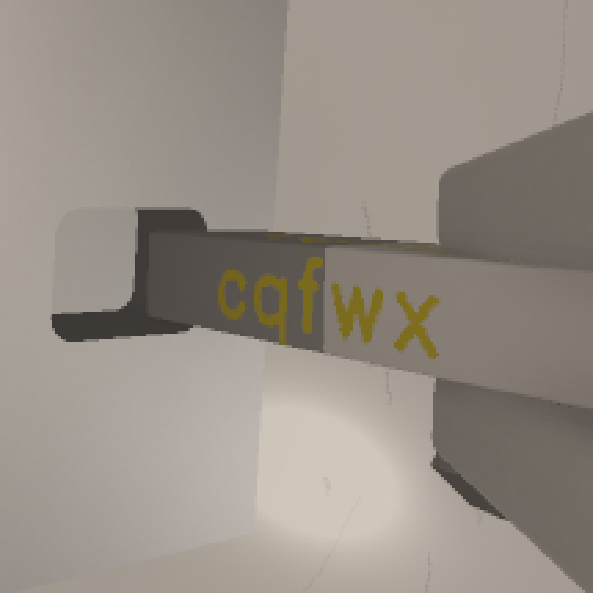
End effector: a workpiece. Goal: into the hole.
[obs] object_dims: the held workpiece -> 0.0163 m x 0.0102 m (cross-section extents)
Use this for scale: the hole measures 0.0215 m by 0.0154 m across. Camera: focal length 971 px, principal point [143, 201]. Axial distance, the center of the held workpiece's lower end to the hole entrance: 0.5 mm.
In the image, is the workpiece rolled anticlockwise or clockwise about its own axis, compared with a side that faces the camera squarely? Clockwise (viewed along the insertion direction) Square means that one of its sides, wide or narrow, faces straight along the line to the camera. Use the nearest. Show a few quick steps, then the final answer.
Across its tip, its midline runs from [200, 312] to [202, 230]
Square to the camera, that would run from [195, 312] to [206, 230]
So it's rolled about 8° anticlockwise
So: Anticlockwise
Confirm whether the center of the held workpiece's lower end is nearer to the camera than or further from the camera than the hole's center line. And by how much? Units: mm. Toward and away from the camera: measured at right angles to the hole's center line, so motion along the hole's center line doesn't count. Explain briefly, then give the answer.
Tip at [201, 271], hole at [133, 273]
Gap along the axis ≈ 0.5 mm
Pushed straight in, it lands at [198, 270]
Its miss has a component of 63.2 px further from the camera
Scale that way ≈ 6.6 px/mm
Offset = 63.2 / 6.6 = 9.6 mm
So: Further, 9.6 mm
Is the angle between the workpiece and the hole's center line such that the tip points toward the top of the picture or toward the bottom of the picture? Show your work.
Tip at [201, 271]
50 mm back along its center line: [580, 323]
If it were straight, that would be at [578, 362]
The difference has a component of 38.9 px toward the top of the picture
At about 12.32 px/mm, that's 38.9 / 12.32 = 3.2 mm
Its rear end leans asin(3.2 / 50) = 4° that way, so its tip points toward the bottom of the picture
So: Down
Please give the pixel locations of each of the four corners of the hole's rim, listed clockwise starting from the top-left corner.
[57, 208], [208, 208], [201, 331], [50, 344]
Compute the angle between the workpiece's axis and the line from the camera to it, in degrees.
38 degrees
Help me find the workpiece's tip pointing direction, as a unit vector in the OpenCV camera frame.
[-0.57, -0.02, 0.82]
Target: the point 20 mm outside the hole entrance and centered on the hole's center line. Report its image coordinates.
[242, 302]
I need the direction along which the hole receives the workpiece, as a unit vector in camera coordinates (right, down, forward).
[-0.56, -0.09, 0.82]
